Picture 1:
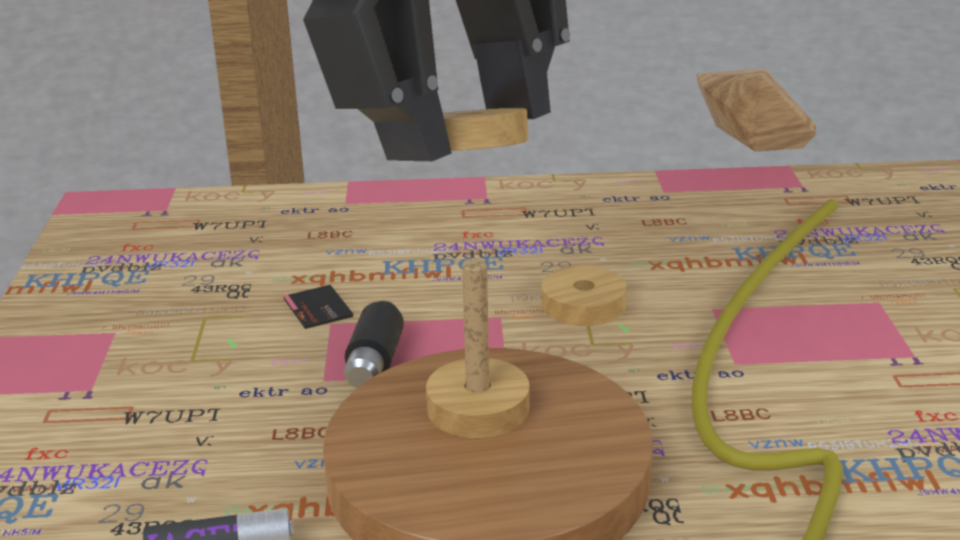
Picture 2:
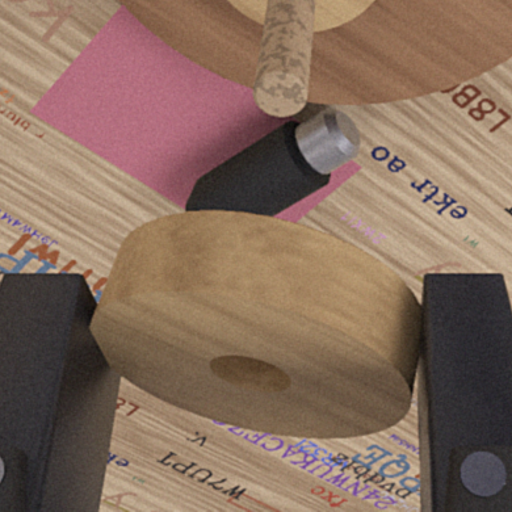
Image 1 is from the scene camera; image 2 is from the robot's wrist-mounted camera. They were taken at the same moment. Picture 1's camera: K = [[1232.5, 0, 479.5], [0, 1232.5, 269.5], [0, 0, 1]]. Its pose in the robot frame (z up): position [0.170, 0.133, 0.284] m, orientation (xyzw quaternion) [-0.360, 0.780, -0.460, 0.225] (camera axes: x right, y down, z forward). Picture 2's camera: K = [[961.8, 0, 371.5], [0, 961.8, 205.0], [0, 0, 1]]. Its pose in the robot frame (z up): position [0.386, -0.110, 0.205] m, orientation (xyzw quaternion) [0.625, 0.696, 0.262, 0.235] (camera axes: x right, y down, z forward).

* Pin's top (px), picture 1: x=474, y=263
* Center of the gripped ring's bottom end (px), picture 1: x=470, y=144
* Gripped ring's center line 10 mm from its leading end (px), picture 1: x=468, y=115
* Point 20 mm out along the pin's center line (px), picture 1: x=473, y=213
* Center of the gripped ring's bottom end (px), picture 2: x=271, y=298
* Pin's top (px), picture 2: x=279, y=96
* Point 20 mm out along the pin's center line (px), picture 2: x=270, y=172
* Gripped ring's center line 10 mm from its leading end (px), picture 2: x=251, y=369
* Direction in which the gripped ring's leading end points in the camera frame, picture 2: [0.18, -0.82, 0.55]
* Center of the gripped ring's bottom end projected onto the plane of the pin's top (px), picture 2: x=293, y=85
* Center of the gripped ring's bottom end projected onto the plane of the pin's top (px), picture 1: x=474, y=267

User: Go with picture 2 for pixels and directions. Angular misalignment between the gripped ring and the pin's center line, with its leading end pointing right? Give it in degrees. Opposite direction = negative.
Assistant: 8

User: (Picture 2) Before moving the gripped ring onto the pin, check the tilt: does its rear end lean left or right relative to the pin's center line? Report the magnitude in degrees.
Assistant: 8° left

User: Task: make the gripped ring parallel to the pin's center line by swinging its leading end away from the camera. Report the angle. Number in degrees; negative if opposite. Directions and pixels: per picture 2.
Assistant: 16

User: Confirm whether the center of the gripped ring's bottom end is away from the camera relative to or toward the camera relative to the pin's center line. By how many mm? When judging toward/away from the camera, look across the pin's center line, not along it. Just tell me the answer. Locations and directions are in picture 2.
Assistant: 2.6 mm toward

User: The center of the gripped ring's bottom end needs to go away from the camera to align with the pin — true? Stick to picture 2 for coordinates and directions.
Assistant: Yes

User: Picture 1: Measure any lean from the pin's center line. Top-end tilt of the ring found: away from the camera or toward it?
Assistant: The top end is tilted 18° away from the camera.

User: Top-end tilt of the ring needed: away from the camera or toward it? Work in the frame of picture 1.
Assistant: The top end needs tilting 18° toward the camera.

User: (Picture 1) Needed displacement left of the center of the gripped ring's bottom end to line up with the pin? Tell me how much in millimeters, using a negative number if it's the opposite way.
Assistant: -0.2
